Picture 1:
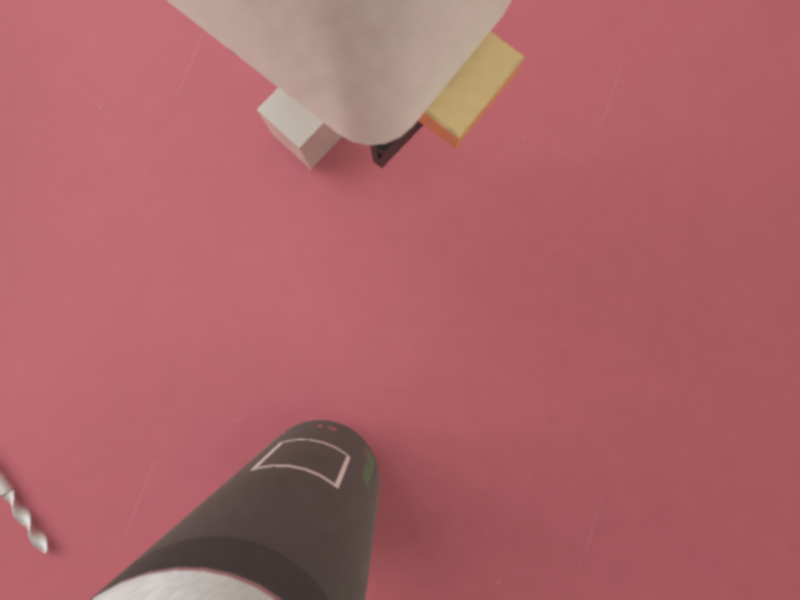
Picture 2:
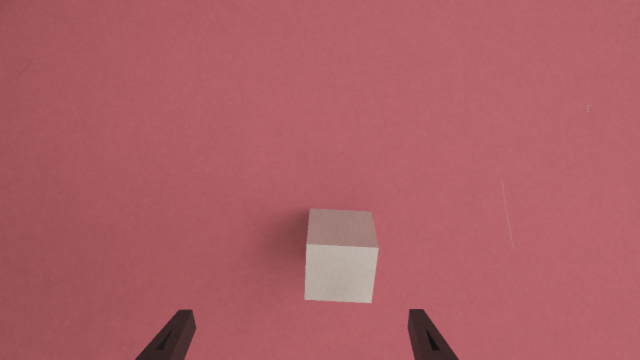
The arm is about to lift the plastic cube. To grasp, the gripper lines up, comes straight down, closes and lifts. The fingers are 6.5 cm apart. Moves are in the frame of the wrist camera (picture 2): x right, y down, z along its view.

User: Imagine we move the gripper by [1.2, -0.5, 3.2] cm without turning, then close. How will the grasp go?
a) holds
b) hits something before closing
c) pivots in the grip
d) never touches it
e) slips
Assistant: a
